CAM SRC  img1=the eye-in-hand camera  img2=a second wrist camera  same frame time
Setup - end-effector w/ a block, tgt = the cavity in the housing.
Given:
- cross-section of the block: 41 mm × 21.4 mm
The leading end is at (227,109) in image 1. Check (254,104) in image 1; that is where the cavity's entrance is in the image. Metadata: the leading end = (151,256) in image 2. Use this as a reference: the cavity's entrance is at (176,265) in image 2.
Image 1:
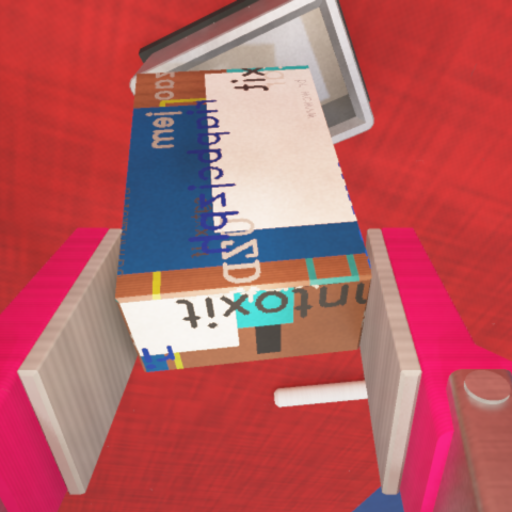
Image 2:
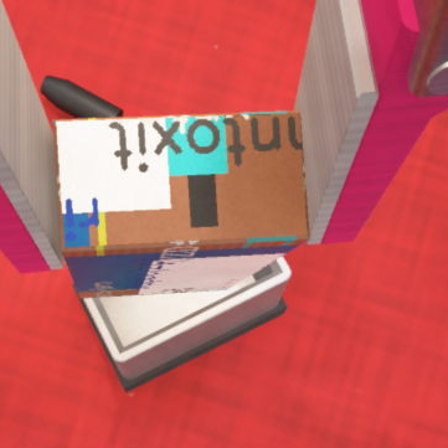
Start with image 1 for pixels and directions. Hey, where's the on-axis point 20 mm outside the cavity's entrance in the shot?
(251,131)
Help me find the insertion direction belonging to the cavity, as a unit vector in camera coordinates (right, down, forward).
[-0.03, -0.63, 0.78]
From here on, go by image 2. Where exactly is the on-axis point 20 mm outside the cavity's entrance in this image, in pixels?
(174,235)
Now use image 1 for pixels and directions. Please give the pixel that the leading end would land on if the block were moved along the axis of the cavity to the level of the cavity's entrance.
(229,102)
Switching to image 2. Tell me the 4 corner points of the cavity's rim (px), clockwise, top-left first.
(80,261), (227,189), (274,269), (123,345)
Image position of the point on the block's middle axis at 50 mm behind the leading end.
(170,211)
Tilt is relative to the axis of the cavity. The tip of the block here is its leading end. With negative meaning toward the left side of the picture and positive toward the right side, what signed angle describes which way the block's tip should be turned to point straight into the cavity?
+6.4°
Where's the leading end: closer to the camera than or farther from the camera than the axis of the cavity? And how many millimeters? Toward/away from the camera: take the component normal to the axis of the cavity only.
farther, 1 mm
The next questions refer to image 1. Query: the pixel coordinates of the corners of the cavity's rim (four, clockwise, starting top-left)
(148,90), (319,8), (357,118), (201,184)
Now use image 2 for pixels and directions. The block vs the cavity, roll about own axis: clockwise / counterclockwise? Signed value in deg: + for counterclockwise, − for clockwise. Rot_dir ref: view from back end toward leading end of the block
-22.7
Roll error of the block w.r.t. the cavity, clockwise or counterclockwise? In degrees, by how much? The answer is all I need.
clockwise, 22.7°
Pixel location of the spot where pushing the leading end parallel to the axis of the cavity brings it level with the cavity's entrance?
(152,264)
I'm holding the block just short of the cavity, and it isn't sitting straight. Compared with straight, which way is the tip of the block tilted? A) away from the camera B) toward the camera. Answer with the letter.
A
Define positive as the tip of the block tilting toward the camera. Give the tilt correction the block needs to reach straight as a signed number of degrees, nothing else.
13.4
